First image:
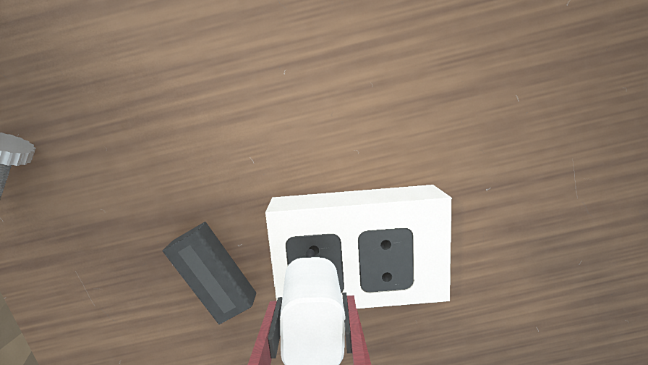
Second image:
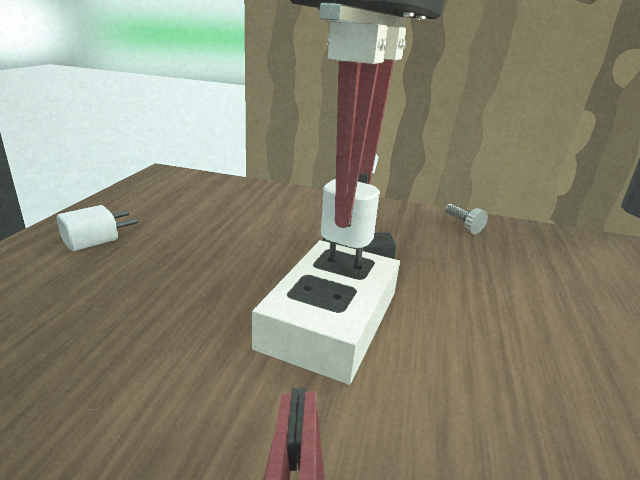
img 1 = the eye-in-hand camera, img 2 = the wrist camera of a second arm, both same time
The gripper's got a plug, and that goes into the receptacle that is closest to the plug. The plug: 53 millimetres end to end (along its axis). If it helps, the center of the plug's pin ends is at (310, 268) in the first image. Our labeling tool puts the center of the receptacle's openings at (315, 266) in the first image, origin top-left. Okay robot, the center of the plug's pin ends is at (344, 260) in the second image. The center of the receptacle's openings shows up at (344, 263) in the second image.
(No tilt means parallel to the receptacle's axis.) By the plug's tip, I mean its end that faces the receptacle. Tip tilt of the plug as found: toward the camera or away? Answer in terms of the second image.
As found, the tip is tilted 2° away from the camera.

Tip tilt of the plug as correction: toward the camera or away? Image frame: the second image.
As correction, the tip should be tilted 2° toward the camera.

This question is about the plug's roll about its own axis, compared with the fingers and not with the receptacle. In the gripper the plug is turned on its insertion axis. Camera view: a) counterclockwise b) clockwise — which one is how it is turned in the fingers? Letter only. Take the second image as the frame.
b

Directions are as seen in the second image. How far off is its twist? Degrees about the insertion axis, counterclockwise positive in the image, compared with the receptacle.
-5

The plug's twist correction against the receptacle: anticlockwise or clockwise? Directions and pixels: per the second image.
The twist correction is anticlockwise.

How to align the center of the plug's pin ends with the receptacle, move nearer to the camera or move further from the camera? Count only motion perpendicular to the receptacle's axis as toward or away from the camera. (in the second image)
Nearer

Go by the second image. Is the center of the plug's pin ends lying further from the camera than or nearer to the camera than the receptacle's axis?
Further
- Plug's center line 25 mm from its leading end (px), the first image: (311, 295)
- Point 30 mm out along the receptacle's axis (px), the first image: (314, 299)
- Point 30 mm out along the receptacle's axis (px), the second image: (348, 223)
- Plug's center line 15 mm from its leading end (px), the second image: (346, 241)
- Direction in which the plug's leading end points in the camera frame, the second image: [-0.05, 0.87, 0.49]
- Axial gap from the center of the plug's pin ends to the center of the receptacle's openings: 0.6 mm
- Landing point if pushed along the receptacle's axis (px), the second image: (344, 261)
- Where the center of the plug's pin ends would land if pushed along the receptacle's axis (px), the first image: (310, 268)
